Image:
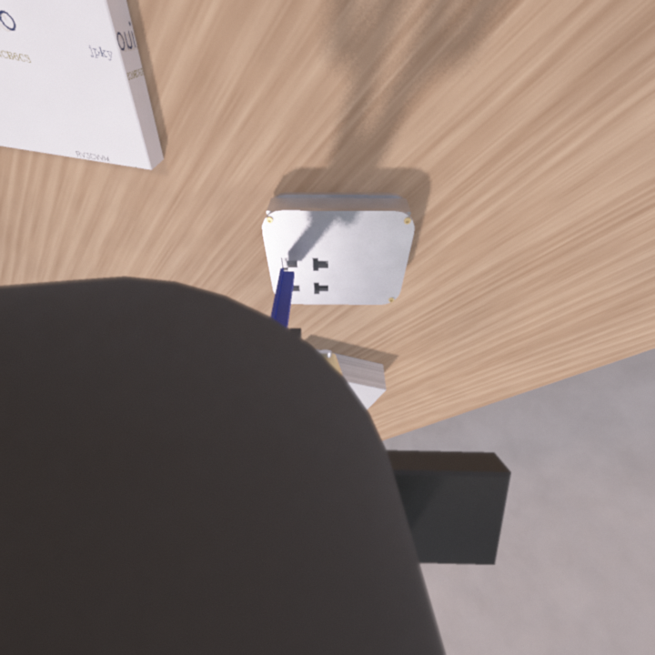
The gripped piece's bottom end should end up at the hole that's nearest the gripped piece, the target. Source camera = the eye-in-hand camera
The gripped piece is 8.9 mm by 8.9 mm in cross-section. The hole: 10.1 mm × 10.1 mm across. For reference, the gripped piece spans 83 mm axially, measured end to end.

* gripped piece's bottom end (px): (287, 273)
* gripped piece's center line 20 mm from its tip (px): (284, 293)
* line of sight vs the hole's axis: 36.3 degrees
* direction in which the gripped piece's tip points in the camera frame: [0.01, -0.74, 0.68]
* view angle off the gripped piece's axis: 37.9 degrees
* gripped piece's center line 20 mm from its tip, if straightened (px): (284, 293)
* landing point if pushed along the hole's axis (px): (289, 265)
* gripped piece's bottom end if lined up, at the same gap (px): (288, 272)

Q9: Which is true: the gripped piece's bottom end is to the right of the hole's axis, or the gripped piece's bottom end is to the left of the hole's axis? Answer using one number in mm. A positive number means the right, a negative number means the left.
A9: -0.1
